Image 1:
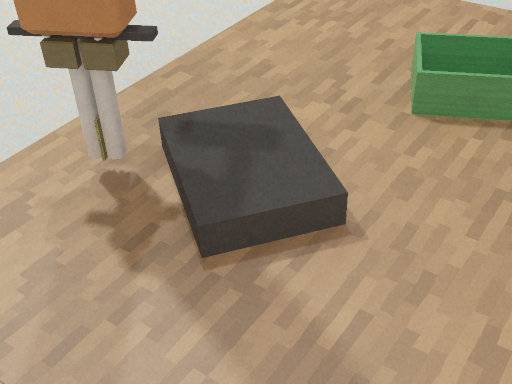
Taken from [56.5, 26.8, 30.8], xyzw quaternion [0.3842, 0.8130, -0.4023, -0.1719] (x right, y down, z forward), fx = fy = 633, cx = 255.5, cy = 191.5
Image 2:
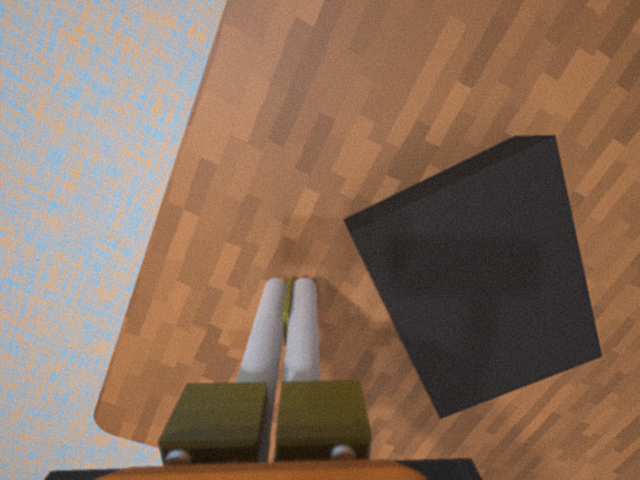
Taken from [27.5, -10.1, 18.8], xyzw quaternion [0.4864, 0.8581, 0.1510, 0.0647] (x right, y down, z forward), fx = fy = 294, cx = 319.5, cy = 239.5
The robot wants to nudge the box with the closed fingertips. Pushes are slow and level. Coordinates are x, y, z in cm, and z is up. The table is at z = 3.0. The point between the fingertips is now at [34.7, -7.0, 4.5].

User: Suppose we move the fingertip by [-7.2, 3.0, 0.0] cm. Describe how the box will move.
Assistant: It slides, and turns clockwise by about 25° (seen from above).
